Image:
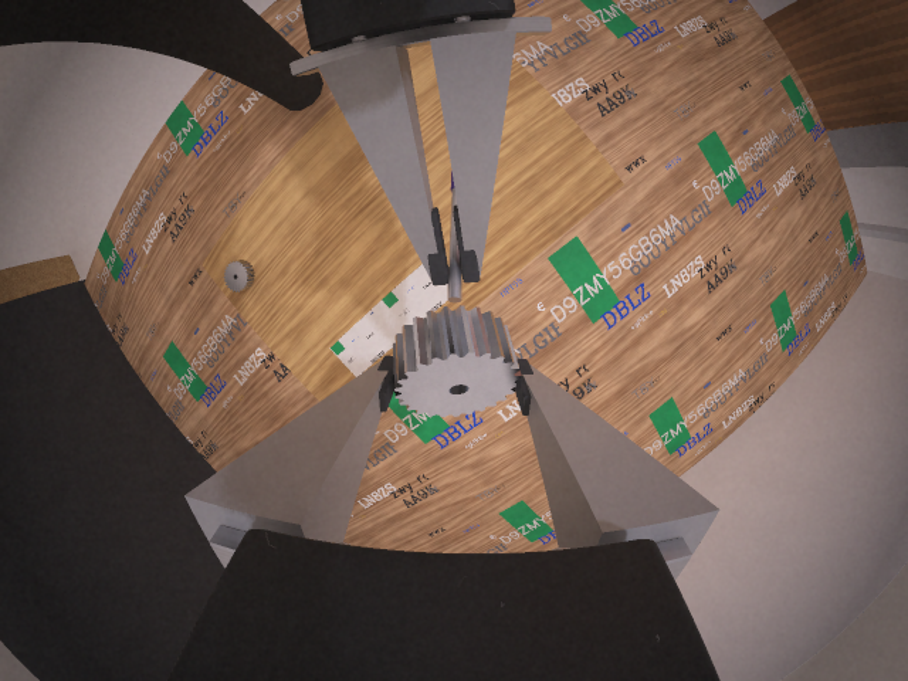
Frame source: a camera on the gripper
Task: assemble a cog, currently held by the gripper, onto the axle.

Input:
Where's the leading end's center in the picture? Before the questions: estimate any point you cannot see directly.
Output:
x=451, y=345
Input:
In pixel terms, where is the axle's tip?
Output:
x=454, y=300
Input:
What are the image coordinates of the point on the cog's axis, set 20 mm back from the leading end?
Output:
x=458, y=387
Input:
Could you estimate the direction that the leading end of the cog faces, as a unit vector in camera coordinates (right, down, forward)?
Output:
[-0.13, -0.79, 0.60]
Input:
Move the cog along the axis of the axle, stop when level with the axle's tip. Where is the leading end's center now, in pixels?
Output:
x=453, y=295
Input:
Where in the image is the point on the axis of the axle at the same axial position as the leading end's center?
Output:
x=453, y=349
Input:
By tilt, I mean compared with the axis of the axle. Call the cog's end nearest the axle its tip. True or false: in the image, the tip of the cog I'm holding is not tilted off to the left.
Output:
False
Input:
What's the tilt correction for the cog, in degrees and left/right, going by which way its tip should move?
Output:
9° right
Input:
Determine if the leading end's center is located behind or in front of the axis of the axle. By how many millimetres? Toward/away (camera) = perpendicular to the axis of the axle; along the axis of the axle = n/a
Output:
In front, 5.2 mm
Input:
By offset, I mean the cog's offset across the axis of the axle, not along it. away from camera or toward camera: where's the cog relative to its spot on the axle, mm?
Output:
toward camera, 5.2 mm
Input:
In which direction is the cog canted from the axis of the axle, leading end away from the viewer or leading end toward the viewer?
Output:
Away
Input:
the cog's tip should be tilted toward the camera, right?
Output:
yes
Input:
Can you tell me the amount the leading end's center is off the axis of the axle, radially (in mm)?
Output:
5.2 mm
